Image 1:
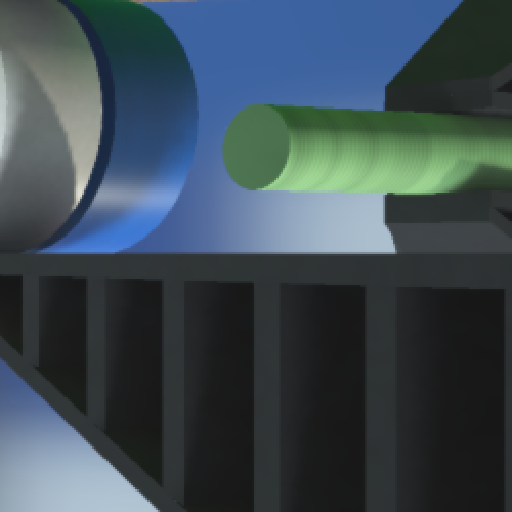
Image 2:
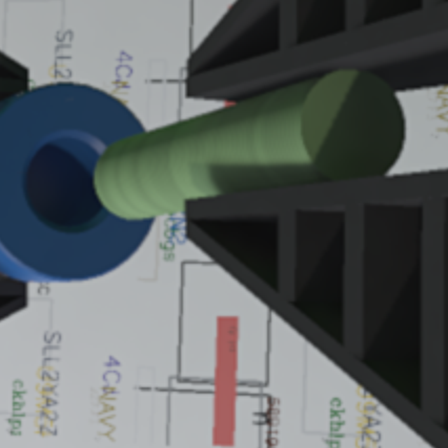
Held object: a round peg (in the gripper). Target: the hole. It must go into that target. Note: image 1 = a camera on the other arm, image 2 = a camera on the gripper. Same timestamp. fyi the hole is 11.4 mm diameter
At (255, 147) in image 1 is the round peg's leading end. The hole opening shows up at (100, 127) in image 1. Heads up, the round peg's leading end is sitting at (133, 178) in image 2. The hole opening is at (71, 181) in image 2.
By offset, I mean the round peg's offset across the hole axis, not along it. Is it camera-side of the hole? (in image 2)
Yes.

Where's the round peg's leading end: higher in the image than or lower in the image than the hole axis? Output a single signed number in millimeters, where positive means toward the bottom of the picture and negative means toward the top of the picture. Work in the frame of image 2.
+1.1

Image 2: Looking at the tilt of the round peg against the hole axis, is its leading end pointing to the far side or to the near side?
Far side
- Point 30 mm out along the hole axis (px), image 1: (308, 138)
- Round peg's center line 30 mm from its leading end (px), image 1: (455, 154)
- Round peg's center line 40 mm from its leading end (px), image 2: (319, 135)
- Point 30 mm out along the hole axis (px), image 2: (183, 158)
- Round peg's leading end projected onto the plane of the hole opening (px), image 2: (62, 191)
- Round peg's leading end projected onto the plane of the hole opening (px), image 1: (108, 140)

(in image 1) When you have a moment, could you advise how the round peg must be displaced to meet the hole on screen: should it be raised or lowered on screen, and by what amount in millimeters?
Raised, 1.2 mm

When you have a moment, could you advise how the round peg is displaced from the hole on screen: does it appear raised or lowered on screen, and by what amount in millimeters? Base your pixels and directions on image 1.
Lowered, 1.2 mm
